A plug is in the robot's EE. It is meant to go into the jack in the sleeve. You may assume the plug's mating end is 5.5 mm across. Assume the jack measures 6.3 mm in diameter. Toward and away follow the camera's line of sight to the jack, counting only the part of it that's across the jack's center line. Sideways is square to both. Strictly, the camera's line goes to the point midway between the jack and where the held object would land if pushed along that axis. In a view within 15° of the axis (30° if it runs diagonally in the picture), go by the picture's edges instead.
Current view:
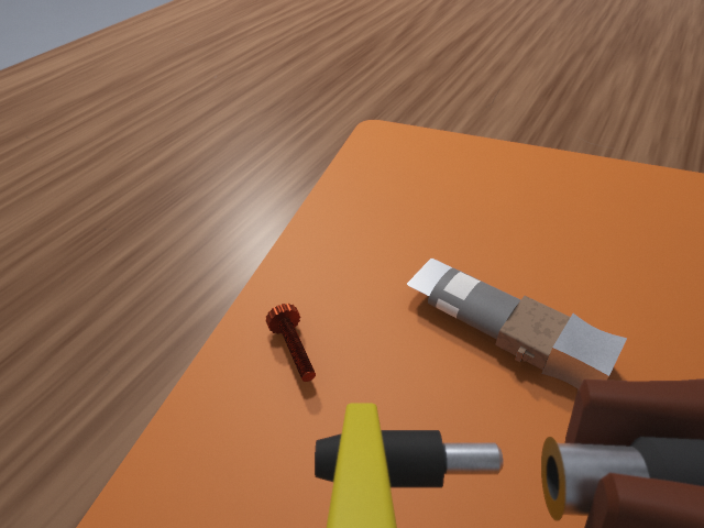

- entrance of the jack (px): [552, 477]
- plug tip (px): [500, 458]
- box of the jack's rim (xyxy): [546, 455, 559, 500]
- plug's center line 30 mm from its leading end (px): [336, 458]
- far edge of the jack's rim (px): [546, 476]
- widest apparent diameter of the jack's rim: 45 px
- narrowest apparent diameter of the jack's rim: 13 px
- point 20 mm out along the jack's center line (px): [419, 470]
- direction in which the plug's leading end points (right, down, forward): [1.00, 0.00, 0.00]
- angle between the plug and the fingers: 90 degrees
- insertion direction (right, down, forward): [1.00, 0.03, -0.06]
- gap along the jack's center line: 0.0044 m
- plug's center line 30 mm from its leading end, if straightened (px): [336, 450]
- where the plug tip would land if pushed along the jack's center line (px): [524, 459]
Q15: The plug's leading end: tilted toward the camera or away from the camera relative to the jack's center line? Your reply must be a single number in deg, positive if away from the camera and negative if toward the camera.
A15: 2
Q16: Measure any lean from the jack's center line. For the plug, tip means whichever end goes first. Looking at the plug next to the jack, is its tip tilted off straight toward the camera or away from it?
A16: Its tip is tilted off away from the camera.
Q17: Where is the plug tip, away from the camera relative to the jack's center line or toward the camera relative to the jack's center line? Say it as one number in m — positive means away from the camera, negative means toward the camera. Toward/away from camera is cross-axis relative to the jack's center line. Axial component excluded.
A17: 0.0161
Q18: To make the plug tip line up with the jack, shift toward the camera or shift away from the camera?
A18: toward
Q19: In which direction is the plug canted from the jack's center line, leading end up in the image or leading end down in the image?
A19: up
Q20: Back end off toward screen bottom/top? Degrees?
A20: Toward screen bottom, 3°
